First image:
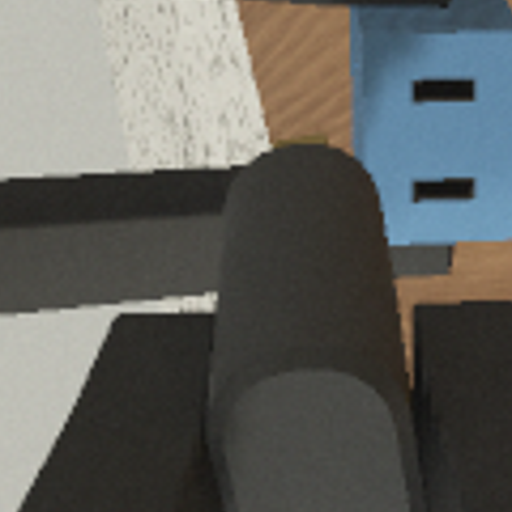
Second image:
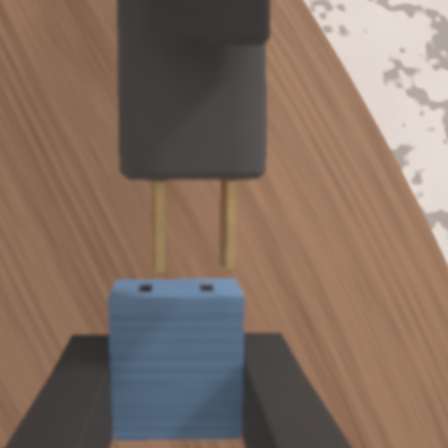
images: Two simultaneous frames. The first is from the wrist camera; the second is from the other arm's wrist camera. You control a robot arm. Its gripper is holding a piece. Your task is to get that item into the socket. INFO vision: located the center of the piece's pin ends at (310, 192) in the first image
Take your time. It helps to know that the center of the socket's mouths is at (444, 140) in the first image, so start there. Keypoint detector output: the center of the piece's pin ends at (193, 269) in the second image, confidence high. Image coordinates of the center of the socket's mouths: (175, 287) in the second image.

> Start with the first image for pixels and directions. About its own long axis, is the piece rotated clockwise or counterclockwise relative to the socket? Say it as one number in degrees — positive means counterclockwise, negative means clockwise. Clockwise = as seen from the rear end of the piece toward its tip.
8
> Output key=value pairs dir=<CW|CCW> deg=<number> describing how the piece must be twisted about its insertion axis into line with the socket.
dir=CW deg=8
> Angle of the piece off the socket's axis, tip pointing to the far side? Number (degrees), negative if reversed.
0
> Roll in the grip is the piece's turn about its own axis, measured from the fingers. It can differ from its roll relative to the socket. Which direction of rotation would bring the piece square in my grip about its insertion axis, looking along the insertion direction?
Clockwise
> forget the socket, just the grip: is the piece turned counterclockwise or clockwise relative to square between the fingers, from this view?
counterclockwise
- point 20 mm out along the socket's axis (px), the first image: (464, 205)
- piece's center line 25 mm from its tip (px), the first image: (313, 288)
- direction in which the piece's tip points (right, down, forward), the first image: [0.01, -0.44, 0.90]
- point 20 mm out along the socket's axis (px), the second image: (174, 191)
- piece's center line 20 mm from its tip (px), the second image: (192, 159)
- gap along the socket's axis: 6.7 mm
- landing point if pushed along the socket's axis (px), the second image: (193, 305)
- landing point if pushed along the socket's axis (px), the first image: (308, 171)
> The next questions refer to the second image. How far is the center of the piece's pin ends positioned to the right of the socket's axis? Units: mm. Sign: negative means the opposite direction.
3.4
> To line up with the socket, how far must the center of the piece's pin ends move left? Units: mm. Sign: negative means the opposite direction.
3.4
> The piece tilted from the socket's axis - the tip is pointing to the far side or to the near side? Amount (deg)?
1 degree to the far side
